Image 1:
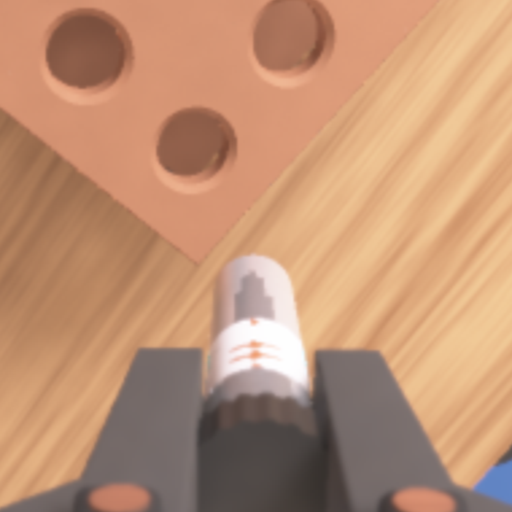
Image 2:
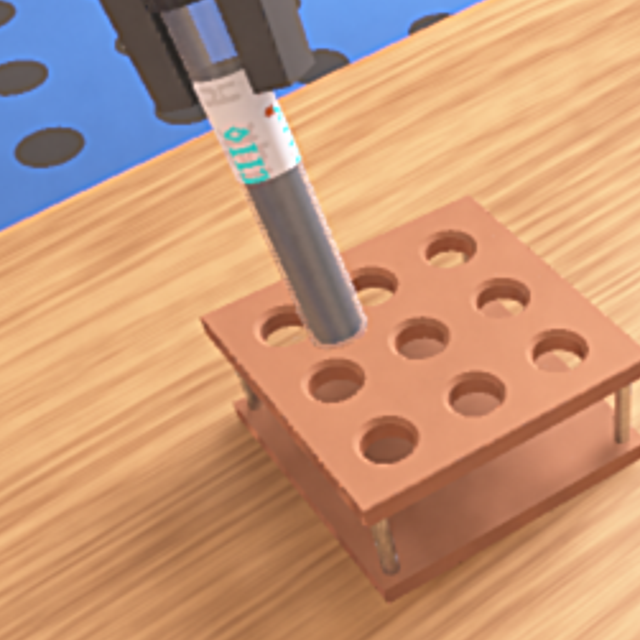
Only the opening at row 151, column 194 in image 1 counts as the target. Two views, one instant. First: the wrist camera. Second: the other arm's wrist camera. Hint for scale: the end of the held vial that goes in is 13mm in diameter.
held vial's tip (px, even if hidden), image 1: (252, 292)
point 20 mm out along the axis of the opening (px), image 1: (219, 185)
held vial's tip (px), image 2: (341, 335)
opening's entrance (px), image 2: (386, 439)
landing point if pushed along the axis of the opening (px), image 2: (375, 469)
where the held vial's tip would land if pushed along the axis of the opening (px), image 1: (194, 202)
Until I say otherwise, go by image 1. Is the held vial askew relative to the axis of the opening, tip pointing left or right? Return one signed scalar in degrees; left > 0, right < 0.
-15
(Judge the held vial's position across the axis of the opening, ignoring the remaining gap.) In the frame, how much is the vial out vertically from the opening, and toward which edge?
10.5 mm, toward the bottom edge
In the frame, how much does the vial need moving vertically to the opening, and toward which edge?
10.5 mm, toward the top edge
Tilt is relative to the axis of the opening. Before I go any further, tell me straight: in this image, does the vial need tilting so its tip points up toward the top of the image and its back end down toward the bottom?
Yes
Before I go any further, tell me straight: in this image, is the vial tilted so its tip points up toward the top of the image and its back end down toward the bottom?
No
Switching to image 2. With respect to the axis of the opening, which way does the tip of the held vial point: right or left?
right
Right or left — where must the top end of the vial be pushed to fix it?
It must be pushed to the right.
